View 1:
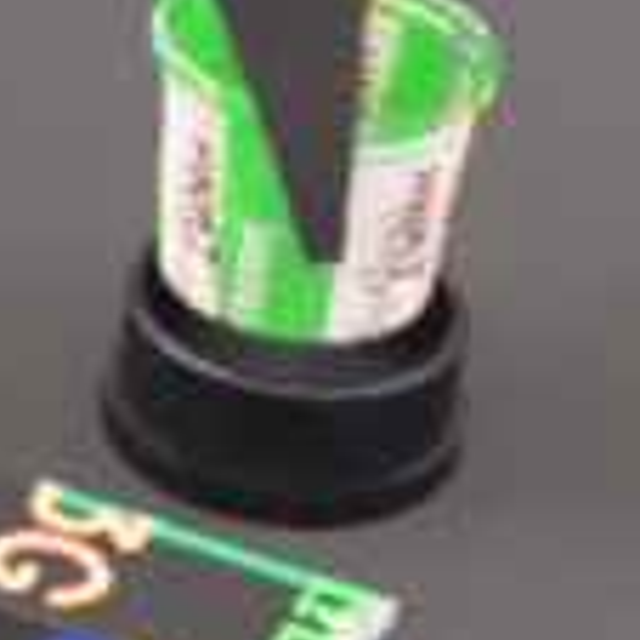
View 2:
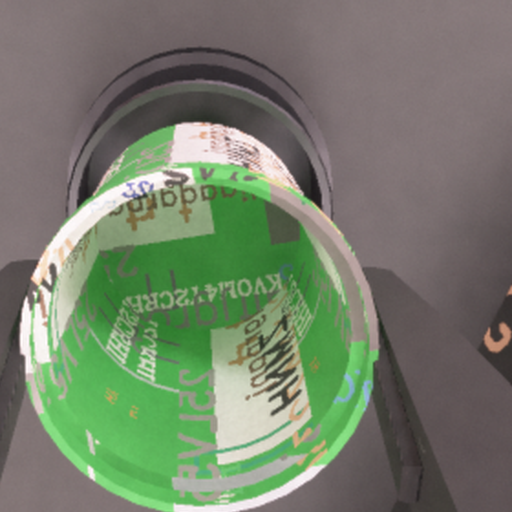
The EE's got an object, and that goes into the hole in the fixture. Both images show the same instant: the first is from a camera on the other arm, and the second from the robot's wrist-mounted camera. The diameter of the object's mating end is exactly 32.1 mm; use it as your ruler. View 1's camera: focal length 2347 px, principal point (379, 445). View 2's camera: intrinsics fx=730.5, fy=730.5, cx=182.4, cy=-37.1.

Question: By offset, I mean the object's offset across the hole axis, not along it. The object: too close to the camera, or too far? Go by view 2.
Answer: Too far
